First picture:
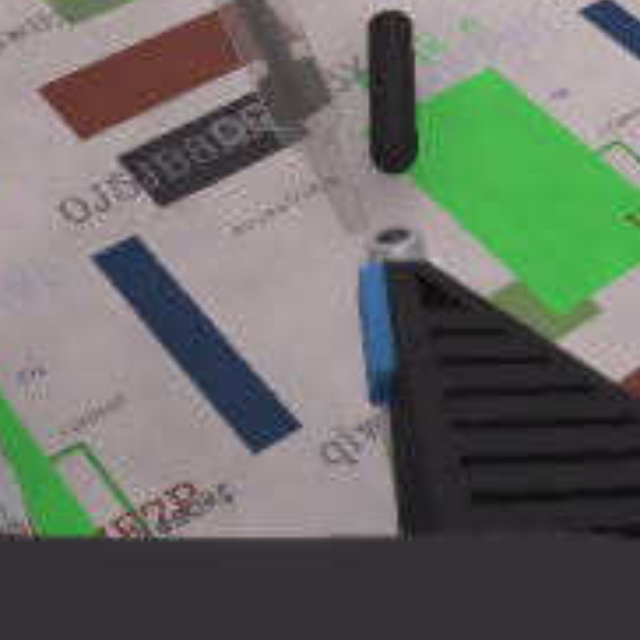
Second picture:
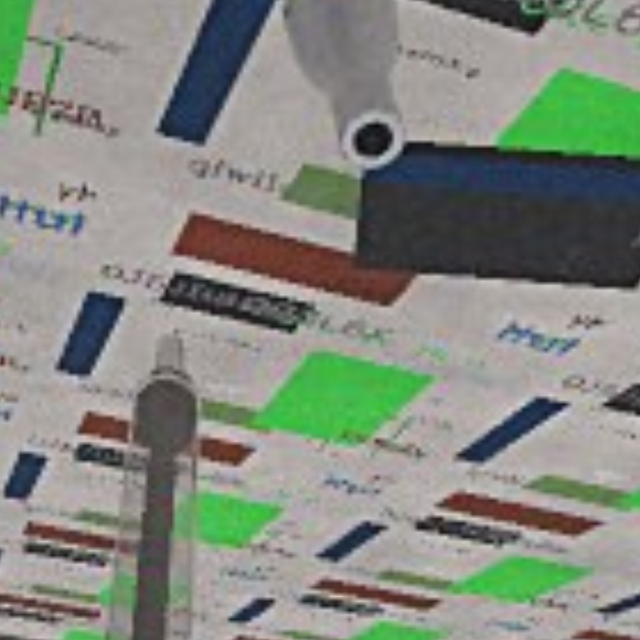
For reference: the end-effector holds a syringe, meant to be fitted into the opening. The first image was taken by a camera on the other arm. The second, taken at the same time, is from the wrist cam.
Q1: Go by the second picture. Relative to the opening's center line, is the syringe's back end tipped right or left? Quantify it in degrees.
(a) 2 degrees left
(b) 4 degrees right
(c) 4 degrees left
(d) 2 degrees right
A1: a

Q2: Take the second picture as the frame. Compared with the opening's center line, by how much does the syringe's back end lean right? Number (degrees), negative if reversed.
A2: -2

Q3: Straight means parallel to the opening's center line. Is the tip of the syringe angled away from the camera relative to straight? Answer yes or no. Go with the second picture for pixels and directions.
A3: yes

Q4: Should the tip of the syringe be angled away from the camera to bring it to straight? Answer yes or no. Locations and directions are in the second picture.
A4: no

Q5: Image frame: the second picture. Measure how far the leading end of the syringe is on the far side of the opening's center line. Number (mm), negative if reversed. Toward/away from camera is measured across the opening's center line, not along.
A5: 15.6
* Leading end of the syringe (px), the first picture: (358, 228)
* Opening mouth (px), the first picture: (392, 236)
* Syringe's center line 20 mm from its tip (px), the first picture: (296, 95)
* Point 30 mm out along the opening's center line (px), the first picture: (355, 61)
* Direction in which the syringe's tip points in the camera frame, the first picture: [0.43, 0.88, 0.22]
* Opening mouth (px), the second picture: (372, 140)
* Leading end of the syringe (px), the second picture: (171, 345)
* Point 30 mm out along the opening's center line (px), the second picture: (406, 265)
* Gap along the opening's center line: 18.8 mm
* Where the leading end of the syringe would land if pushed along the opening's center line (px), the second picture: (166, 267)
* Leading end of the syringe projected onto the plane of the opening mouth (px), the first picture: (384, 349)
